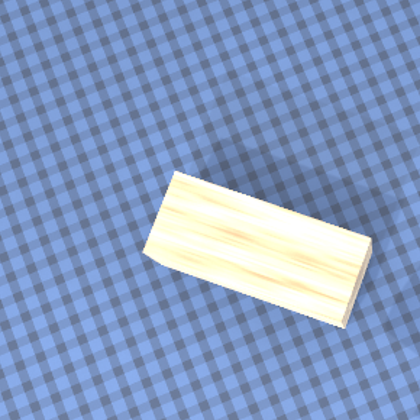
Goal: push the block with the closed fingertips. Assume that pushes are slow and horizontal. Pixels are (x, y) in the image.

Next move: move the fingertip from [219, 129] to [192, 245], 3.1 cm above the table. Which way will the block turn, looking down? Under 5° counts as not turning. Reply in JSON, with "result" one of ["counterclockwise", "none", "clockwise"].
{"result": "counterclockwise"}
